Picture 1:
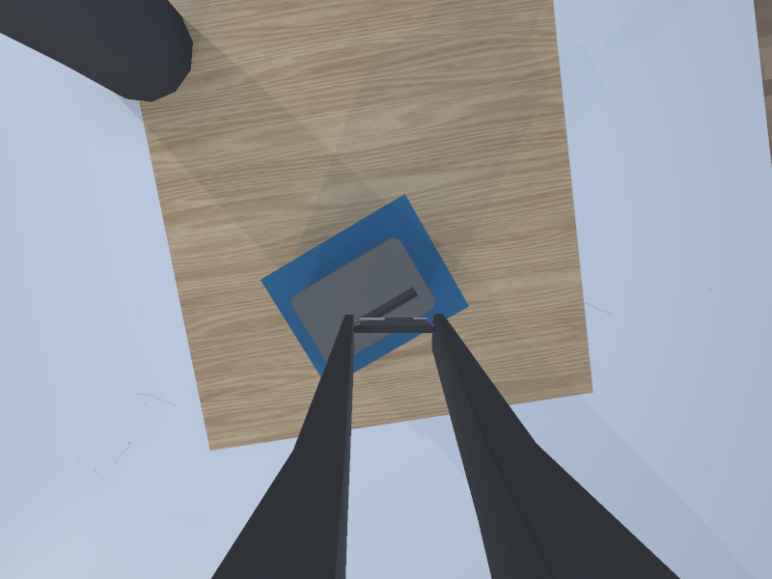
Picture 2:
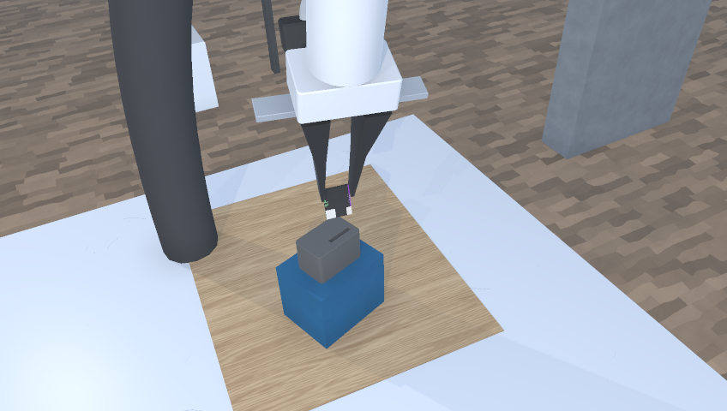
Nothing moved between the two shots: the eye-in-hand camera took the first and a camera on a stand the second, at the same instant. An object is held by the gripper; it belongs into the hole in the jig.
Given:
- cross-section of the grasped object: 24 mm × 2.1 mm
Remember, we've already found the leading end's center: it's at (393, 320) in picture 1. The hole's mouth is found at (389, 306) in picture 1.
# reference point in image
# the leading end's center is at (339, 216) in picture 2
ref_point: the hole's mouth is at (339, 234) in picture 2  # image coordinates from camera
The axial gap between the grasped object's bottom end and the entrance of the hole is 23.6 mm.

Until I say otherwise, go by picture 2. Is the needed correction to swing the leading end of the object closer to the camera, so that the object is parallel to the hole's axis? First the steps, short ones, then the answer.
Leading end at (339, 216)
30 mm back along its center line: (335, 188)
If it were straight, that would be at (337, 190)
The difference has a component of 1.9 px farther from the camera
At about 0.69 px/mm, that's 1.9 / 0.69 = 2.8 mm
Its tail end leans asin(2.8 / 30) = 5° that way, so its leading end points closer to the camera
Answer: No

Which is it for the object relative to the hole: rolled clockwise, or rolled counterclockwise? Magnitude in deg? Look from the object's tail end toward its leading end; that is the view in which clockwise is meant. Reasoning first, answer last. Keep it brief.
Across its leading end, its midline runs from (326, 219) to (351, 213)
Matched to the hole, that would run from (329, 222) to (348, 210)
So it's rolled about 30° clockwise
Answer: 30 degrees clockwise

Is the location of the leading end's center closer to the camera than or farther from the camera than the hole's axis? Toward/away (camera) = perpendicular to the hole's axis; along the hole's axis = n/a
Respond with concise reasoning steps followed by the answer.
Leading end at (339, 216), hole at (339, 234)
Gap along the axis ≈ 23.6 mm
Pushed straight in, it lands at (340, 235)
Its miss has a component of 0.9 px closer to the camera
Scale that way ≈ 0.71 px/mm
Offset = 0.9 / 0.71 = 1.3 mm
Answer: Closer

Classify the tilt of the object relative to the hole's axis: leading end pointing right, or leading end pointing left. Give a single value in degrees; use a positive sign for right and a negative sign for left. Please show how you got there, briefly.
Leading end at (339, 216)
30 mm back along its center line: (335, 188)
If it were straight, that would be at (337, 190)
The difference has a component of 1.8 px left
At about 1.13 px/mm, that's 1.8 / 1.13 = 1.6 mm
Its tail end leans asin(1.6 / 30) = 3° that way, so its leading end points right
Answer: 3
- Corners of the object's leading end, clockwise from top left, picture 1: (360, 317), (425, 317), (425, 323), (360, 323)
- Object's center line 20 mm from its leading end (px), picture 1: (393, 325)
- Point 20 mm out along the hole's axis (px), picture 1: (390, 314)
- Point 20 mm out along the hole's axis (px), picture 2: (338, 218)
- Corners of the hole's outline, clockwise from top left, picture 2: (328, 240), (347, 226), (350, 228), (331, 242)
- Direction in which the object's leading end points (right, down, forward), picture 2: [0.09, 0.82, 0.56]
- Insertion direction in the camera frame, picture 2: [0.03, 0.77, 0.63]
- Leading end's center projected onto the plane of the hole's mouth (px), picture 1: (391, 310)

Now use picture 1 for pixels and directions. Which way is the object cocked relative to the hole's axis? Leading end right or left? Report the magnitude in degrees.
2 degrees right

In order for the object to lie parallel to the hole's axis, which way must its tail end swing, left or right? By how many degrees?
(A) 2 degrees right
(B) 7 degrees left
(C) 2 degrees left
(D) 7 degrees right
A

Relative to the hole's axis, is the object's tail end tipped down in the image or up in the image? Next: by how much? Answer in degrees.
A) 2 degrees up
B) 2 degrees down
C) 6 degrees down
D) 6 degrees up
D
